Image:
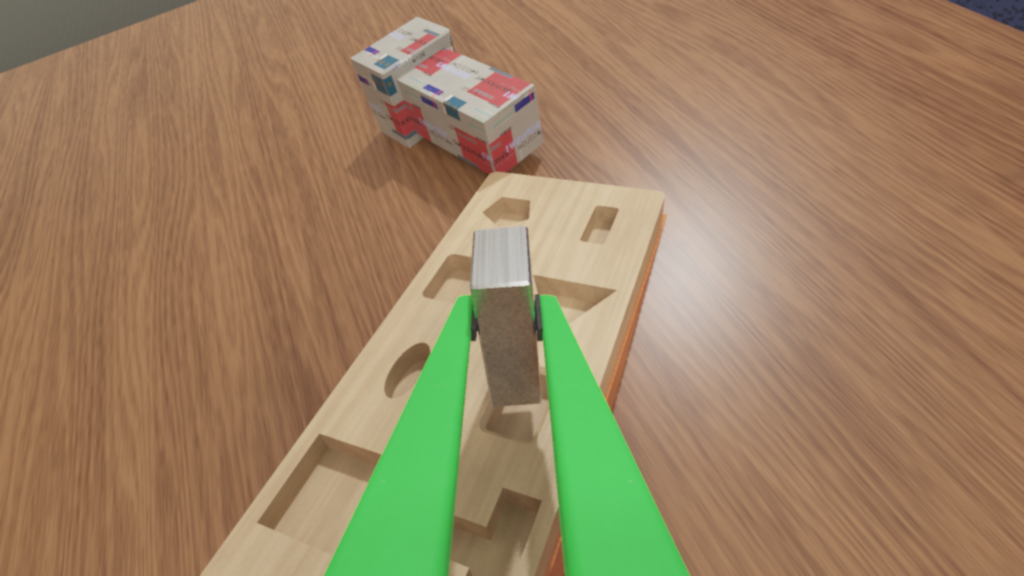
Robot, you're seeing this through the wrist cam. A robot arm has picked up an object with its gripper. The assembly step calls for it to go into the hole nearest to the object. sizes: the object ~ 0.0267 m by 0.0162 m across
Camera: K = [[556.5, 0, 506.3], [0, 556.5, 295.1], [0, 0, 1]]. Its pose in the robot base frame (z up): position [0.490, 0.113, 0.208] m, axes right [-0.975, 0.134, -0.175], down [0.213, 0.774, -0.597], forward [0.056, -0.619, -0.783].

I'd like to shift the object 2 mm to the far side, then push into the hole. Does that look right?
Not yet. That move goes the wrong way. Swing the object's rear end 3° to the near side, pivoting on its tip. Twist it 23° clockwise, as seen from its rear end. Move the object 2 mm to the near side. Then guide it straight in.
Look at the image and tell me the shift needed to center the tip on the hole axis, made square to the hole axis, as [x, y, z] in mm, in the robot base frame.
[-0.5, 2.0, 0.2]
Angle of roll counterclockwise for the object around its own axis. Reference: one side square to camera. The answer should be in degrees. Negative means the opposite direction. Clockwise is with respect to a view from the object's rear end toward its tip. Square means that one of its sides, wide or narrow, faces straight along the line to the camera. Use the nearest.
-4
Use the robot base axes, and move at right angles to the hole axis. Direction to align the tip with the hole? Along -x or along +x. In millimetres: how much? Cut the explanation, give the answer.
0 mm
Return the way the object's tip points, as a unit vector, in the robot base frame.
[0.10, 0.19, -0.98]
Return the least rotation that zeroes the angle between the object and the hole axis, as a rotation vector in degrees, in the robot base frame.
[-3, 2, 0]
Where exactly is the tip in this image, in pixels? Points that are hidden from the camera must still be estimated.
(515, 374)
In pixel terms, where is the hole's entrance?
(521, 399)
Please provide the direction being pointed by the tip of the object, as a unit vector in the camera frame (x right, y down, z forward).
[0.09, 0.75, 0.65]
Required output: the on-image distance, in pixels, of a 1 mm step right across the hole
2.9
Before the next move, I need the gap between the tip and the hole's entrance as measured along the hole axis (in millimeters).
12 mm
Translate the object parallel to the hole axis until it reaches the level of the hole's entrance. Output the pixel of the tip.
(519, 395)
